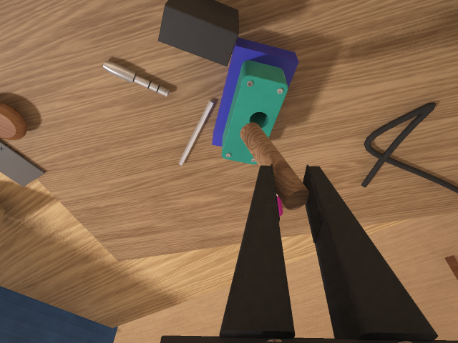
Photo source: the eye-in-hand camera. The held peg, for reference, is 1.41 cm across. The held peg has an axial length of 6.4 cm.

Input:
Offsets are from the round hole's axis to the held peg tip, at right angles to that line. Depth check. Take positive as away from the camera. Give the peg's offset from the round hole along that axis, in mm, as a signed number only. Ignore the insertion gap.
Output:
-11.0
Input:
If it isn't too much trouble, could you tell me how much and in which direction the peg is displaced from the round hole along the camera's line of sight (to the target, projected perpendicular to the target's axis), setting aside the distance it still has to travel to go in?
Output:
11.0 mm toward the camera
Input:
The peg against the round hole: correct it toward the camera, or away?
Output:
away
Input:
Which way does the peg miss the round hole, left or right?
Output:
left
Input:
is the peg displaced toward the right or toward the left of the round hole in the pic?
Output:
toward the left
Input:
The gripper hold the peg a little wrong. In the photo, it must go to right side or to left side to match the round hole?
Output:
Right side
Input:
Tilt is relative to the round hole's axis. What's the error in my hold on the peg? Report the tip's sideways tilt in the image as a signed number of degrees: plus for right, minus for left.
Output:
-19.8°
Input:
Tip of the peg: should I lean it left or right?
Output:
Right.
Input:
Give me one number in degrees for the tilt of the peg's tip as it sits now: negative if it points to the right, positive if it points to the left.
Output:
+19.8°
